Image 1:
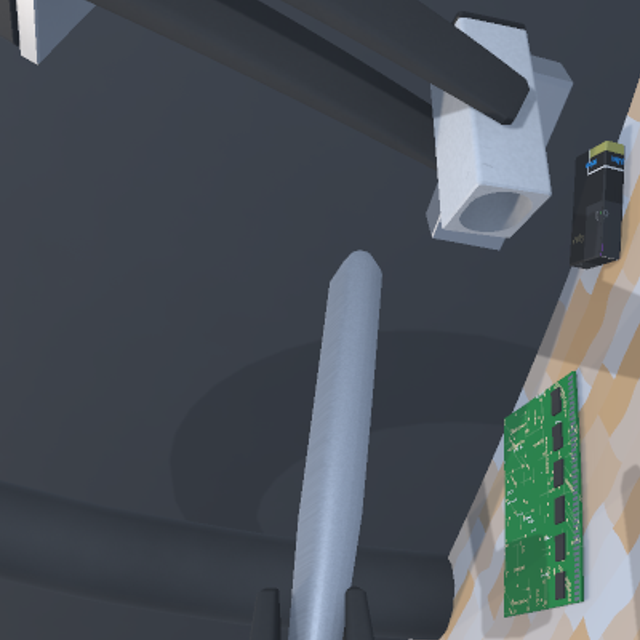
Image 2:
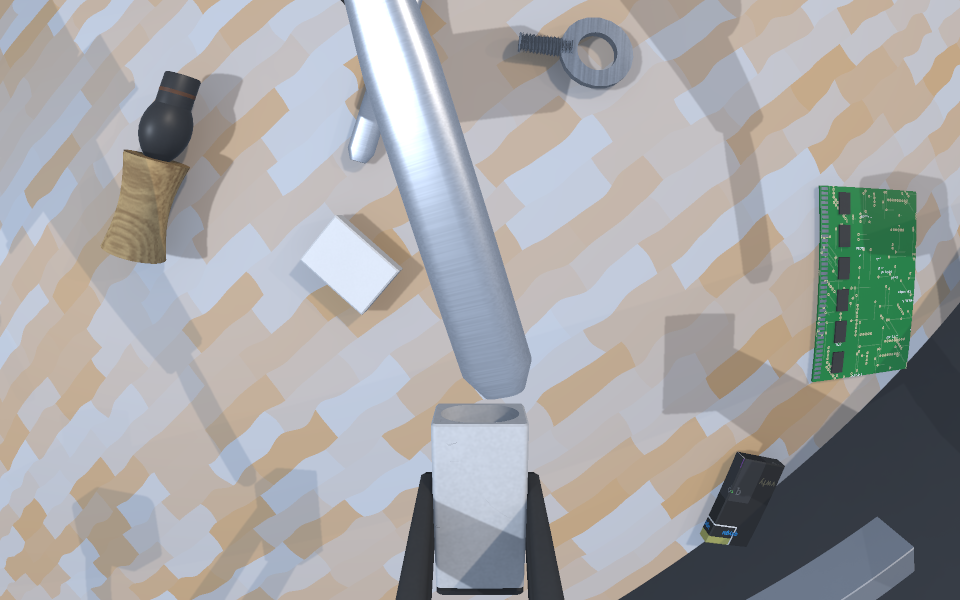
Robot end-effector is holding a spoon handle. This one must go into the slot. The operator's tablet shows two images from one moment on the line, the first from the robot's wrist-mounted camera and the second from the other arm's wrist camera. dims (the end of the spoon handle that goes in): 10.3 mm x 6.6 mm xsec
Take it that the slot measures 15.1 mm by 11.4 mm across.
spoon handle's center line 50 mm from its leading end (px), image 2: (393, 46)
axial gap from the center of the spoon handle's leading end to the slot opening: 10.9 mm
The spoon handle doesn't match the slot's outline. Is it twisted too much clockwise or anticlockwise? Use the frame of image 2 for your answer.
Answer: clockwise
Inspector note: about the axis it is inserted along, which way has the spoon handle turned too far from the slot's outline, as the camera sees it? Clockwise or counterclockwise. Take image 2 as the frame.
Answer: clockwise
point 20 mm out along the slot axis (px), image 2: (479, 310)
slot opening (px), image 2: (479, 413)
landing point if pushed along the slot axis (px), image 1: (356, 204)
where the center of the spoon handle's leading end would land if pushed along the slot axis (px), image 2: (503, 461)
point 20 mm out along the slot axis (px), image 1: (505, 319)
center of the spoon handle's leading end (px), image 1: (357, 262)
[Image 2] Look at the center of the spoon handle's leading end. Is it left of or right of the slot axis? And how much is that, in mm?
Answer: right, 4.0 mm
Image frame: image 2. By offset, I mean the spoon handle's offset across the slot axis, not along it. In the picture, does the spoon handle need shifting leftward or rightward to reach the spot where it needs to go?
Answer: It needs shifting leftward.
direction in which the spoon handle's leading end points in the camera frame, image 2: [0.29, 0.92, 0.26]
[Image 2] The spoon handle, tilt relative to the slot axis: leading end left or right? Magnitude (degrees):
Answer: right, 17 degrees
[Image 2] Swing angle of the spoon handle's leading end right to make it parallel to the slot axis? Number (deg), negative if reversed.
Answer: -17
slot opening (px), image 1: (495, 212)
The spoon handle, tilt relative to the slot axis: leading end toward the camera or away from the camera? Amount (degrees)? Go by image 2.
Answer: away, 11 degrees
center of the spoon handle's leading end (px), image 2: (504, 391)
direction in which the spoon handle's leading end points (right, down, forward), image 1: [0.13, -0.76, 0.64]
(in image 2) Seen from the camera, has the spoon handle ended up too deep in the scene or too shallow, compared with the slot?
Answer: Too shallow
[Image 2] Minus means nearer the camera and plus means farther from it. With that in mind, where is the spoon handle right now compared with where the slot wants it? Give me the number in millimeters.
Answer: -24.4 mm
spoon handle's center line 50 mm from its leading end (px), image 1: (327, 538)
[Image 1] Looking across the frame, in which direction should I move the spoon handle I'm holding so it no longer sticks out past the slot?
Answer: To the right.
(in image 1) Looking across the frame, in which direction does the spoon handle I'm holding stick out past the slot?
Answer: To the left.
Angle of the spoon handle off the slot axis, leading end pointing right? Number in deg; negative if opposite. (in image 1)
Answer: +3
